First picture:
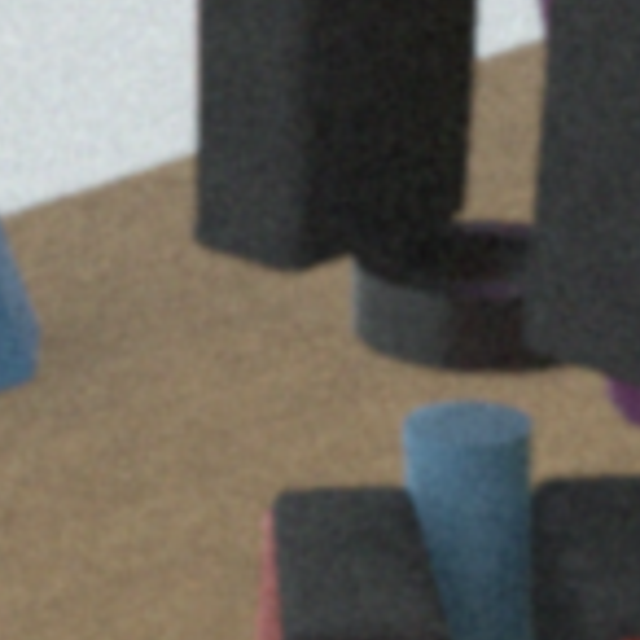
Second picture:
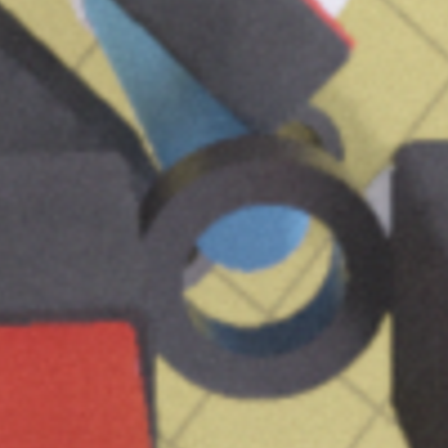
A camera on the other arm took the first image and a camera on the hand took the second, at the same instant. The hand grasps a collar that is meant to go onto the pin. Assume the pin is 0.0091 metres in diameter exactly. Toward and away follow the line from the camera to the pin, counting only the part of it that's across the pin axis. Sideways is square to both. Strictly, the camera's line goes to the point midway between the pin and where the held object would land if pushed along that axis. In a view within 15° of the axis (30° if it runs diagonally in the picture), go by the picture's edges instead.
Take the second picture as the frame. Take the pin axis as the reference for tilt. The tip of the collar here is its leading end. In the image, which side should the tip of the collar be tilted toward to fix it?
Left
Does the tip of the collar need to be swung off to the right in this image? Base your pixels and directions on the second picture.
No.
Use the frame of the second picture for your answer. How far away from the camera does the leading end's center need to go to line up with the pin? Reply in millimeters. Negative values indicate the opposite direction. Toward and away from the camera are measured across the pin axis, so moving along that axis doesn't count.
0.9
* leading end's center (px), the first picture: (481, 330)
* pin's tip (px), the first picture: (467, 422)
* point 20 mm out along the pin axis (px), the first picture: (464, 148)
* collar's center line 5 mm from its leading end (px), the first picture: (483, 262)
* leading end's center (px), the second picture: (251, 251)
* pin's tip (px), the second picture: (250, 216)
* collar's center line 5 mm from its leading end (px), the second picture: (263, 280)
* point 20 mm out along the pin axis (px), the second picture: (315, 329)
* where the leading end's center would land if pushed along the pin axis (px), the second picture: (231, 214)
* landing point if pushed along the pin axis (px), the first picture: (482, 428)
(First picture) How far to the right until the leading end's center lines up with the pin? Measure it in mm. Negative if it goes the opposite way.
-1.0
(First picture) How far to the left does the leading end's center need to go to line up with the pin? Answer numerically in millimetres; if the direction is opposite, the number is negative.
1.0
